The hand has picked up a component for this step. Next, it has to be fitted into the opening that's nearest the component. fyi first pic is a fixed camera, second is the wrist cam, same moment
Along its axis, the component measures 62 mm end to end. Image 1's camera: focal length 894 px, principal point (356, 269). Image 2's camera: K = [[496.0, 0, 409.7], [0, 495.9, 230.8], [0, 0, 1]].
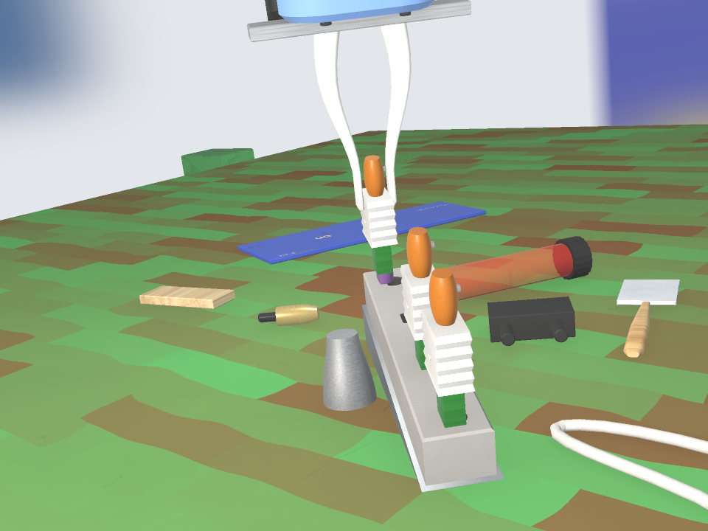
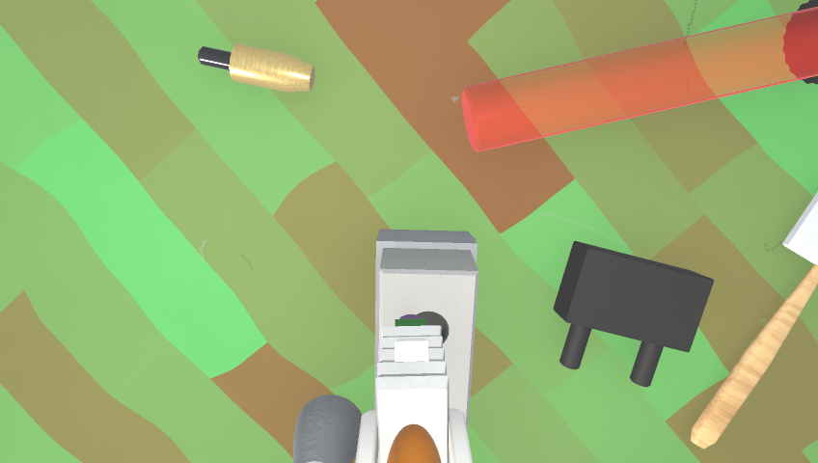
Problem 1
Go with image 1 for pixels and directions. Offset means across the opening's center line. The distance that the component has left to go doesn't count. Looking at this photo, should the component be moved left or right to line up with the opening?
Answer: It should be moved right.
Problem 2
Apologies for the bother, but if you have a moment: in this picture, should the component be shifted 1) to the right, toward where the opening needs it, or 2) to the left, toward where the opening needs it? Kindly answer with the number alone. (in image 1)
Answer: 1
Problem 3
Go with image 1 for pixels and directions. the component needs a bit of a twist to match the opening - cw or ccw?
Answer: cw
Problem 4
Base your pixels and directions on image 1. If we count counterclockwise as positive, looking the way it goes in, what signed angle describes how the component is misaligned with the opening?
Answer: 2.8°
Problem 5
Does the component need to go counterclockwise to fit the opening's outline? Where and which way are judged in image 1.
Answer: No
